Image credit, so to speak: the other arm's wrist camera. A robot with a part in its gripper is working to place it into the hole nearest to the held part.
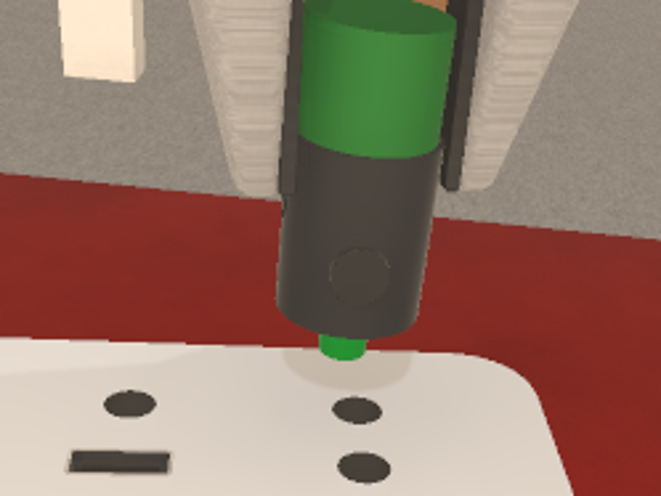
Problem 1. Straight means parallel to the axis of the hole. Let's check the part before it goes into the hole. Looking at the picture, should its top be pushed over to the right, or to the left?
Left
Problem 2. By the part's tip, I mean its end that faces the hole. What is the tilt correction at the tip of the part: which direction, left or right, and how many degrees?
Right, 2°
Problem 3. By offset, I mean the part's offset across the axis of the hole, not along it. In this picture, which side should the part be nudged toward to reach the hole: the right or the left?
It should be nudged toward the right.
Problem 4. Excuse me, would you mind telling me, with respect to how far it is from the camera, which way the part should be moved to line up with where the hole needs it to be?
Nearer the camera
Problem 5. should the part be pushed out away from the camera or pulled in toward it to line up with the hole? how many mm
pulled in toward the camera, 2 mm
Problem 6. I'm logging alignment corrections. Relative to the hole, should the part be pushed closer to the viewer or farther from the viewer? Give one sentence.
It should be pushed closer to the viewer.
